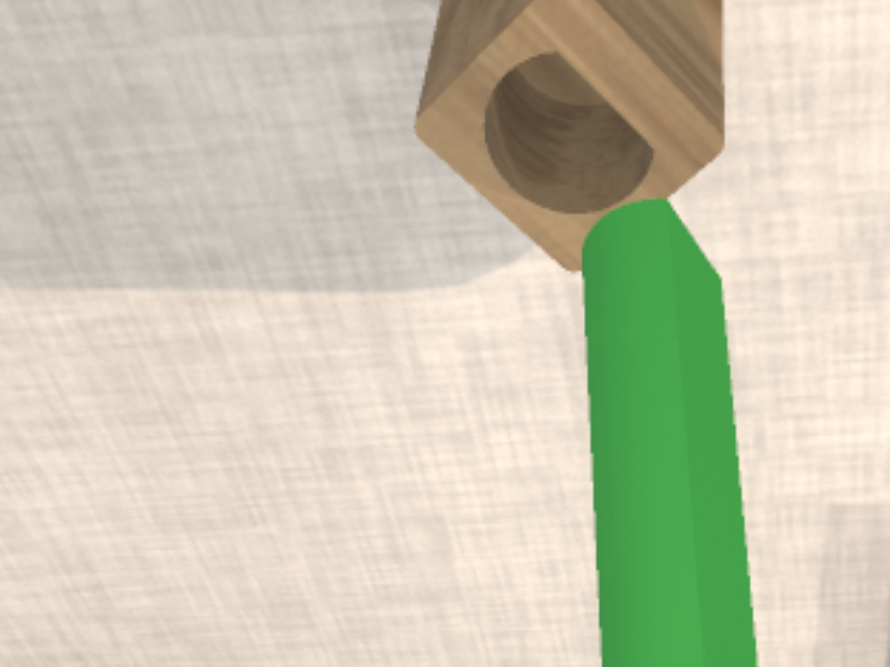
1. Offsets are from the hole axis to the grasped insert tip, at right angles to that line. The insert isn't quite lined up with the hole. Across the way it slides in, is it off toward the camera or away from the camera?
away
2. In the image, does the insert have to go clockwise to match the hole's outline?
No.
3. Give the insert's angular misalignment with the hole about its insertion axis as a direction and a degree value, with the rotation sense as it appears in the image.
clockwise 16 deg
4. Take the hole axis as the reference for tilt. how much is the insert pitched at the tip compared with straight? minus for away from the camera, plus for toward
+12°
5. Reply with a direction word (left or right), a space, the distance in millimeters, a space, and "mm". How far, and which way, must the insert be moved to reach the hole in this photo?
left 8 mm
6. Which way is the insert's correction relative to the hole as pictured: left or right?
Left
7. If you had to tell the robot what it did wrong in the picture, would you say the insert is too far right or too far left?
I'd say it's too far right.
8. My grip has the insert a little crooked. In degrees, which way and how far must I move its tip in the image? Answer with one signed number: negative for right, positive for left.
-6°
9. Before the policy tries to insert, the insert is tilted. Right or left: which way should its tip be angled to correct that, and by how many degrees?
Right, 6 degrees
